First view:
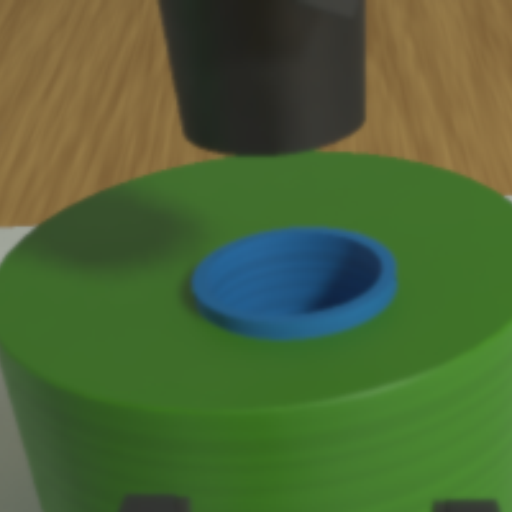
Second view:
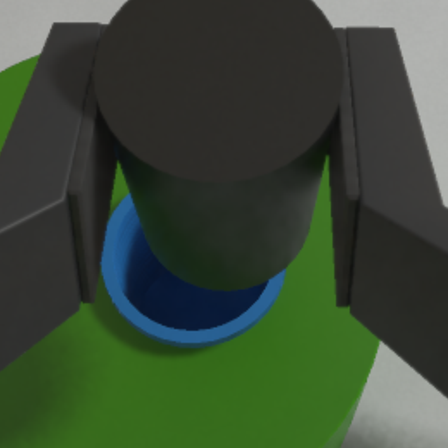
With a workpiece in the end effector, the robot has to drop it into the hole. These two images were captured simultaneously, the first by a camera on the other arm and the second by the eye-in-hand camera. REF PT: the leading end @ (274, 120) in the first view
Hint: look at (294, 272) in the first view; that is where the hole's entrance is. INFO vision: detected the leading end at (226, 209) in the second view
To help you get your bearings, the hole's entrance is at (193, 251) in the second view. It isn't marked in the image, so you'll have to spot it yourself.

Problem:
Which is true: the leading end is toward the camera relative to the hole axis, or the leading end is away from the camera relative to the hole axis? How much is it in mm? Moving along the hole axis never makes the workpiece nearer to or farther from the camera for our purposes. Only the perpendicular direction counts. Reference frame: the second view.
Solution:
2.6 mm toward
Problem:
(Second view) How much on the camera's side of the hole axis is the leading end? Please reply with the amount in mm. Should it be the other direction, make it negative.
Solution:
2.6
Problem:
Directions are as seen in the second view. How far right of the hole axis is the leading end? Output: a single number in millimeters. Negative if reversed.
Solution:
4.7
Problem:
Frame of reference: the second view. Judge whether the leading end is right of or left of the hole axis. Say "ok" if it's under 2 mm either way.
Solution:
Right
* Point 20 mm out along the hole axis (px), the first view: (278, 107)
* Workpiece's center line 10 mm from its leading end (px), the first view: (264, 22)
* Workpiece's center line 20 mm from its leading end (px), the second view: (222, 135)
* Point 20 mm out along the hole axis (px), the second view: (186, 194)
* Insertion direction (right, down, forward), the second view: [-0.01, 0.44, 0.90]
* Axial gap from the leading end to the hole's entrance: 20.5 mm
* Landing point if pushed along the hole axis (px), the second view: (229, 266)
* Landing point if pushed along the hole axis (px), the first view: (291, 292)
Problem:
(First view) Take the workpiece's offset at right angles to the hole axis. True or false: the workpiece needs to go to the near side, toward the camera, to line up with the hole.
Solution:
False
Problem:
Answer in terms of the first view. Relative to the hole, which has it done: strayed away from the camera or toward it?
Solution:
toward
